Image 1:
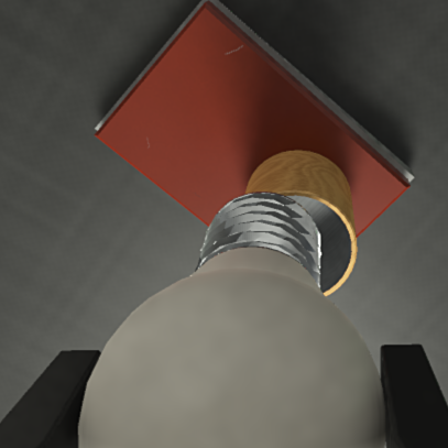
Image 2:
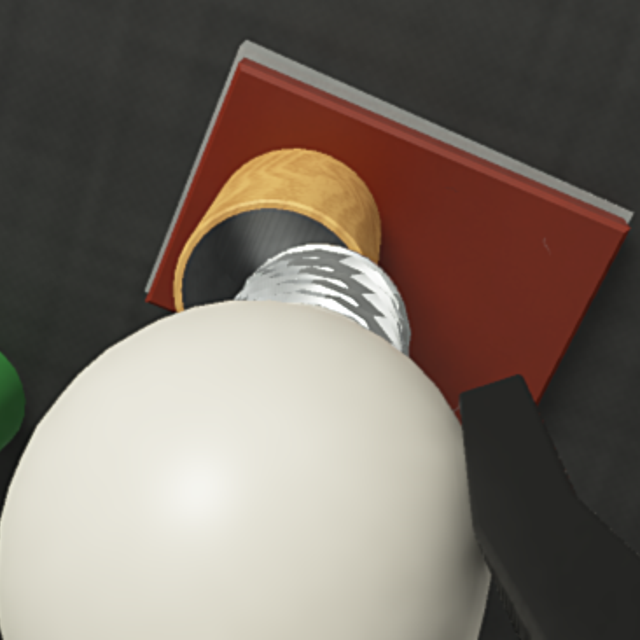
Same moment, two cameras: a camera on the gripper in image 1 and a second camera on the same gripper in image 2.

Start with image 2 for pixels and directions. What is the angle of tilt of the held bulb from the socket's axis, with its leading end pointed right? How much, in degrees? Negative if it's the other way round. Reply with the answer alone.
+2

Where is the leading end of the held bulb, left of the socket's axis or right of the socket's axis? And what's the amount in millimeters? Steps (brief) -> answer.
Leading end at [322, 324], socket at [273, 296]
Gap along the axis ≈ 4.8 mm
Pushed straight in, it lands at [325, 311]
Its miss has a component of 54.5 px right
Scale that way ≈ 6.69 px/mm
Offset = 54.5 / 6.69 = 8.1 mm
Answer: Right, 8.1 mm

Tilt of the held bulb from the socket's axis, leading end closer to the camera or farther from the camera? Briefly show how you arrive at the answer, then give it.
Leading end at [322, 324]
50 mm back along its center line: [259, 515]
If it were straight, that would be at [274, 538]
The difference has a component of 17.3 px closer to the camera
At about 8.92 px/mm, that's 17.3 / 8.92 = 1.9 mm
Its tail end leans asin(1.9 / 50) = 2° that way, so its leading end points farther from the camera
Answer: Farther
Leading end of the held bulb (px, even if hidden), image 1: [264, 239]
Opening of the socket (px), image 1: [294, 249]
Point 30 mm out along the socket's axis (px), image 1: [287, 320]
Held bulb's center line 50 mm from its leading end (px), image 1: [240, 397]
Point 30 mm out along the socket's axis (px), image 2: [238, 392]
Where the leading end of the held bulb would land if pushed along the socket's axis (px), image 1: [265, 230]
